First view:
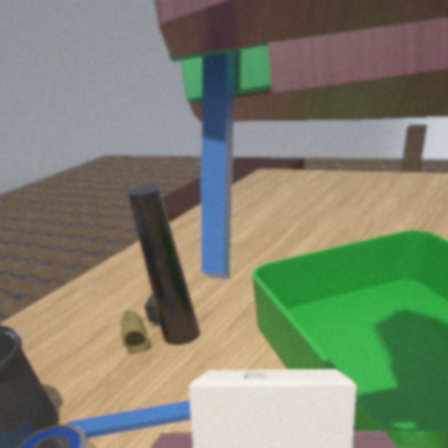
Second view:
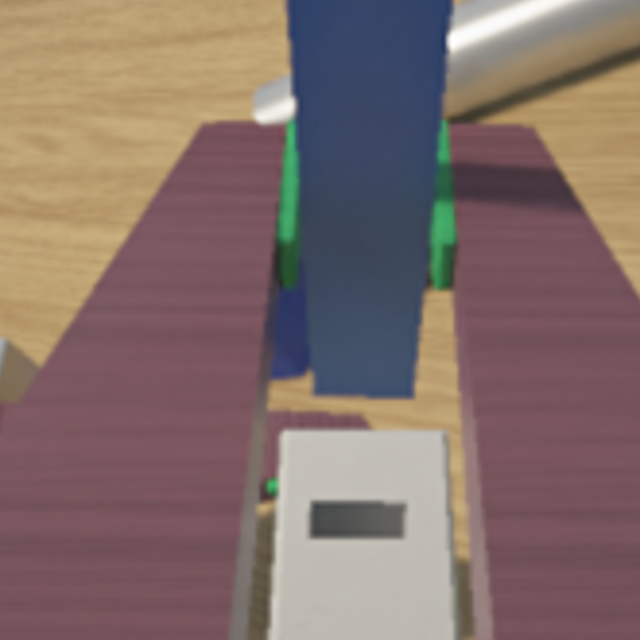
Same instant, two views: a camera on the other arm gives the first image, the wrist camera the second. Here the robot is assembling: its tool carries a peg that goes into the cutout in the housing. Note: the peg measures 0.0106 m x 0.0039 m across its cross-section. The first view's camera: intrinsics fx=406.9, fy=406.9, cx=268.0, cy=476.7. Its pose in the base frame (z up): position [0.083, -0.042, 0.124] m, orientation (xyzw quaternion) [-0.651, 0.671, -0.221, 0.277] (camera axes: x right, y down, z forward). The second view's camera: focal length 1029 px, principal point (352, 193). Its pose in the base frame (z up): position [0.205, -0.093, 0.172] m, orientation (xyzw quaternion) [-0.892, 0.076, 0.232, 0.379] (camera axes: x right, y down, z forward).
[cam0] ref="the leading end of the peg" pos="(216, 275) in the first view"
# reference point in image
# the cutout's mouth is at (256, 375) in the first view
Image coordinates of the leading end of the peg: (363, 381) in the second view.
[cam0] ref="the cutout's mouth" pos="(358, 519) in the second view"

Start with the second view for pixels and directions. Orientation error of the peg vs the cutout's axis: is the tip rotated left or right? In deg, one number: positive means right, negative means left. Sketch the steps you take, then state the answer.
Tip at (363, 381)
50 mm back along its center line: (369, 34)
If it were straight, that would be at (369, 1)
The difference has a component of 0.2 px left
At about 14.62 px/mm, that's 0.2 / 14.62 = 0.0 mm
Its back end leans asin(0.0 / 50) = 0° that way
=> 0
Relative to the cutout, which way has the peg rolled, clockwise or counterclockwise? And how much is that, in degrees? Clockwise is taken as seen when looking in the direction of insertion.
Clockwise, 1 degree
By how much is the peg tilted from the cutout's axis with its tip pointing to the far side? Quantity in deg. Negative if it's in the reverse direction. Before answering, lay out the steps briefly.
If it were straight, the peg would be seen about 31° from end-on
It's seen about 27° from end-on
Its back end leans 31 - 27 = 4° to the near side, so its tip points to the far side
=> 4
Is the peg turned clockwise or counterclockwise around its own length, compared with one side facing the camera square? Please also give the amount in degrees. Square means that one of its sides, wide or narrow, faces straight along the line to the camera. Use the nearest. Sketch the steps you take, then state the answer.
Across its tip, its midline runs from (313, 381) to (414, 382)
Square to the camera, that would run from (313, 381) to (414, 382)
So it's rolled about 0°
=> 0 degrees
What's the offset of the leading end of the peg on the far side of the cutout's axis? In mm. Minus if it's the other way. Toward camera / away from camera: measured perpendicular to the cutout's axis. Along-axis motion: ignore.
7.1
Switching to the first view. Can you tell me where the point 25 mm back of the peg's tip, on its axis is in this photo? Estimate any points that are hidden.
(218, 107)
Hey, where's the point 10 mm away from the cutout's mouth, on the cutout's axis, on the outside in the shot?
(255, 321)
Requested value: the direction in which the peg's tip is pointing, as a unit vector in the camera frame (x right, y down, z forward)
[-0.06, 0.93, 0.35]
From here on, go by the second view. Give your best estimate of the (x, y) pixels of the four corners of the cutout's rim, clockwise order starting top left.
(309, 500), (407, 501), (408, 539), (308, 538)
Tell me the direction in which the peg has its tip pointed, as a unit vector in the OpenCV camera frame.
[0.00, 0.61, 0.79]
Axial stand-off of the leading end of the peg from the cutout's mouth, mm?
18.1 mm
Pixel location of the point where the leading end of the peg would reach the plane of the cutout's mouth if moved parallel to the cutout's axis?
(362, 462)
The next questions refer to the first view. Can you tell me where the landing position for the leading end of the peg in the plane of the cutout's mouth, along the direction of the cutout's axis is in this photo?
(220, 375)
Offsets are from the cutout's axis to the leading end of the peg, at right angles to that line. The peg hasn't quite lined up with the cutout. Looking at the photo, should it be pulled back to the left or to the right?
It should be pulled back to the right.
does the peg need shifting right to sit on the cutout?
yes
